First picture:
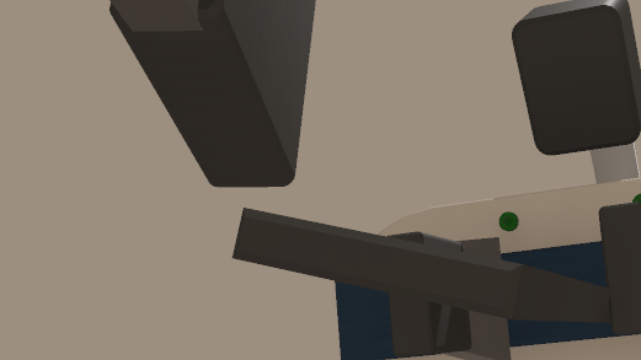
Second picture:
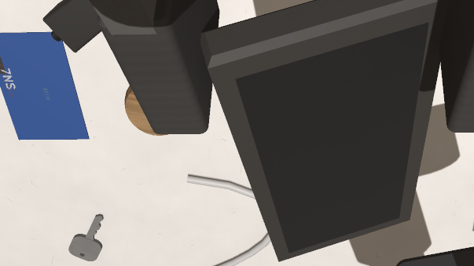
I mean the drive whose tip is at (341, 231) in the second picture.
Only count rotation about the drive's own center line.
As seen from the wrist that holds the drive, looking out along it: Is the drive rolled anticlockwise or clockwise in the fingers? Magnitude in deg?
anticlockwise, 18 degrees
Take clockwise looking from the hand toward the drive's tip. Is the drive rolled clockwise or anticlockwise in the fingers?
anticlockwise
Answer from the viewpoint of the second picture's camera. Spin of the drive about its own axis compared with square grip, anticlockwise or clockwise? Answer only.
anticlockwise
